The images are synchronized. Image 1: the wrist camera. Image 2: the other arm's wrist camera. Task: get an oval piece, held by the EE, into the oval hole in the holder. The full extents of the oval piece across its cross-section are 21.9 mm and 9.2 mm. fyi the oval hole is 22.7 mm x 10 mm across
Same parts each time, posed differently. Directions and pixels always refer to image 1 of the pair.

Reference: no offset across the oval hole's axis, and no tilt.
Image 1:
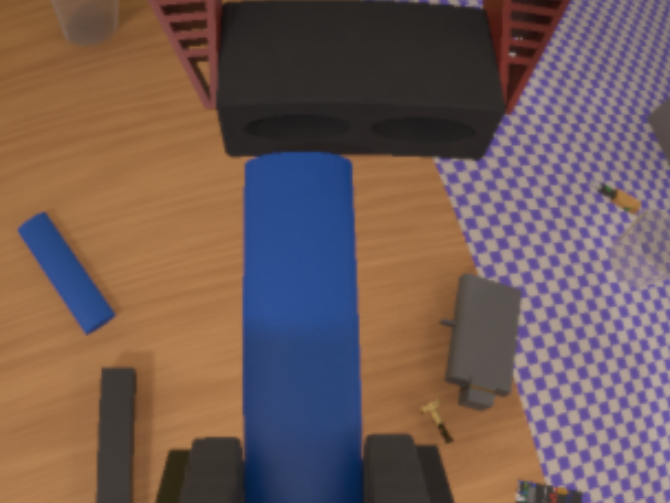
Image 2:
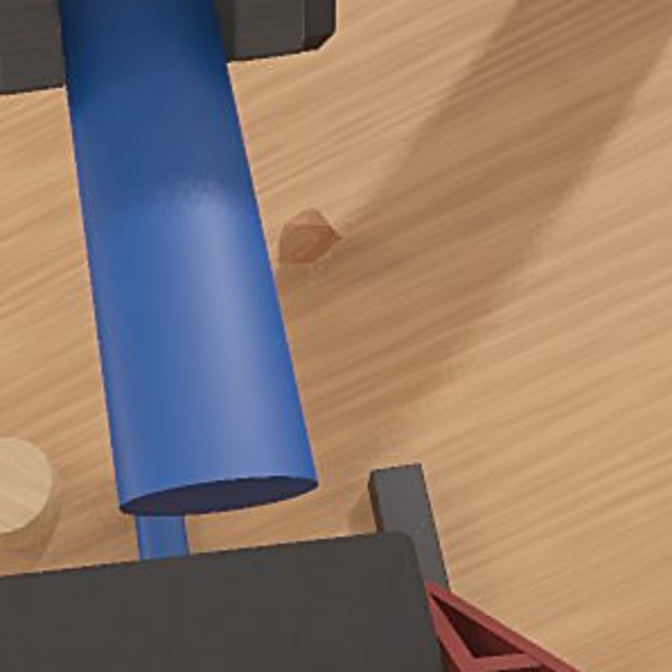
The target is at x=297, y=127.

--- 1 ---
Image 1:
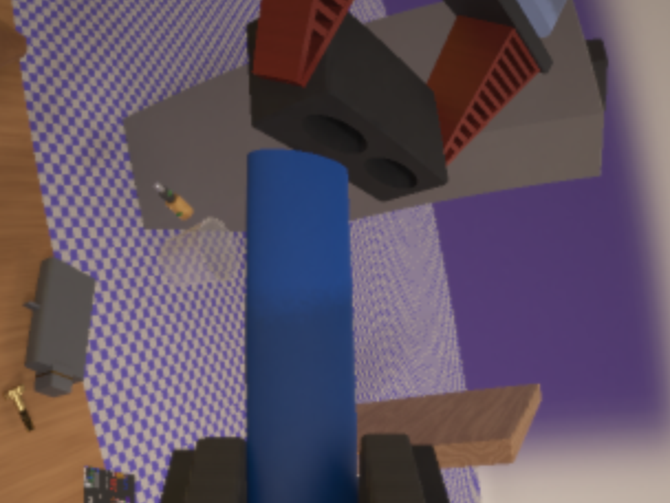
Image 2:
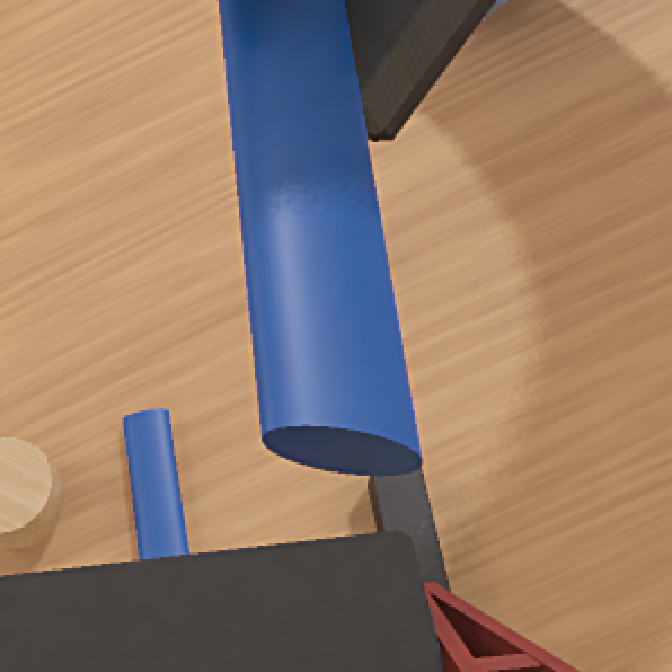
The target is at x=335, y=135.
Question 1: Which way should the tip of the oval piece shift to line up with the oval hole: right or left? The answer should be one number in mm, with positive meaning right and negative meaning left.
9
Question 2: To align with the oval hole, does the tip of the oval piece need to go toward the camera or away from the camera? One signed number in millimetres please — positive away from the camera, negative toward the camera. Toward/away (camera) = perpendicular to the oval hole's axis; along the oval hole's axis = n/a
12
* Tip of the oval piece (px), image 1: x=298, y=163

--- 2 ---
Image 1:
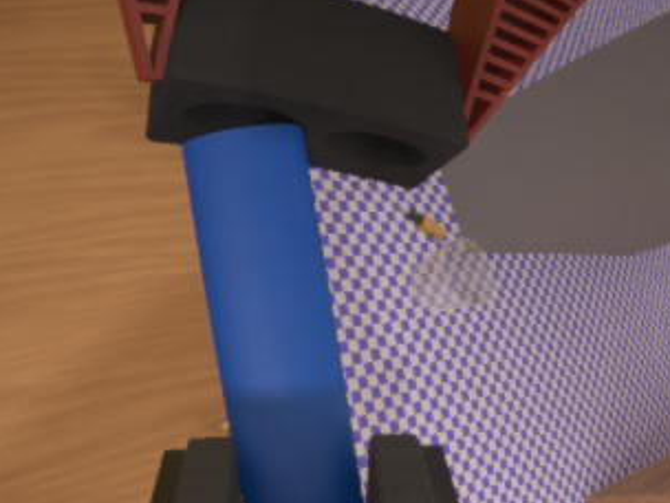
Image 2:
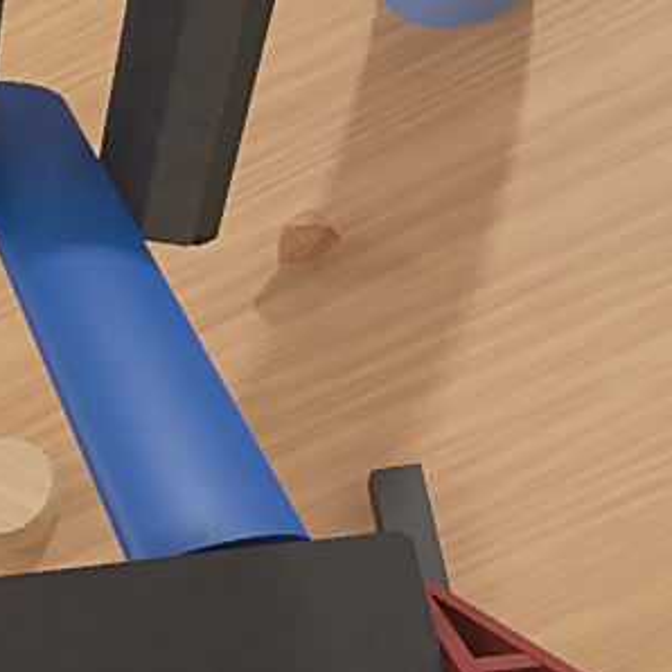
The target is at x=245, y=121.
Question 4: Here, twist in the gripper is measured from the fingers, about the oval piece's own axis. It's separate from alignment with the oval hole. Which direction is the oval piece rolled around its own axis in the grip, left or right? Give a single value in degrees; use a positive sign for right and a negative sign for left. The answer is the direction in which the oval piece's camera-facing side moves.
6
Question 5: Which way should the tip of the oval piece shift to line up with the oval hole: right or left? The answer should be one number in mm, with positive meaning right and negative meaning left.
1
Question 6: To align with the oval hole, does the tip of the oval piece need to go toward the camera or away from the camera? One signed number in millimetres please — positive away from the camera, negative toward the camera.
-2
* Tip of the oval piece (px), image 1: x=241, y=136

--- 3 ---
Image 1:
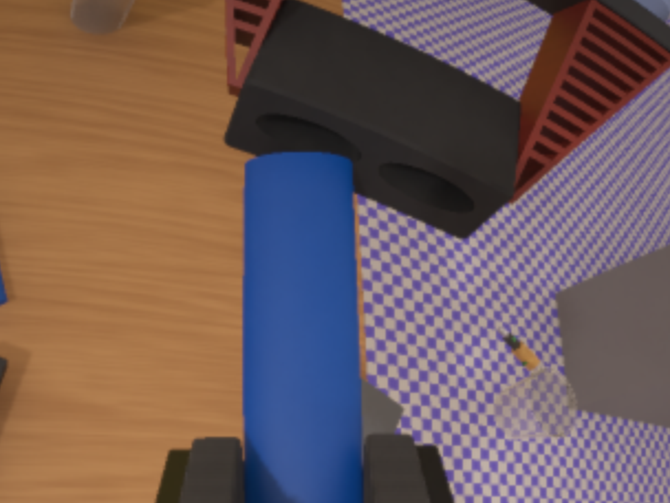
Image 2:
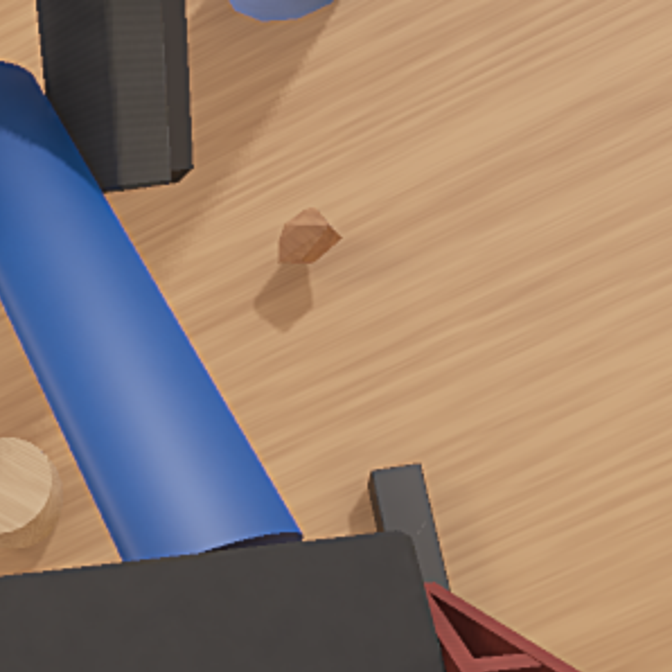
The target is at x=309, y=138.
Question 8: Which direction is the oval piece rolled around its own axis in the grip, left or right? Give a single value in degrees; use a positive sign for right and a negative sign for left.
0
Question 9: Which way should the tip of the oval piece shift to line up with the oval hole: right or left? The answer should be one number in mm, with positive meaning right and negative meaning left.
0
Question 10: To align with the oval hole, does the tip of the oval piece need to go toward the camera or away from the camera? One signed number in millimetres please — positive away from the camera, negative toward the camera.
-5
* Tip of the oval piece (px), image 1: x=298, y=163
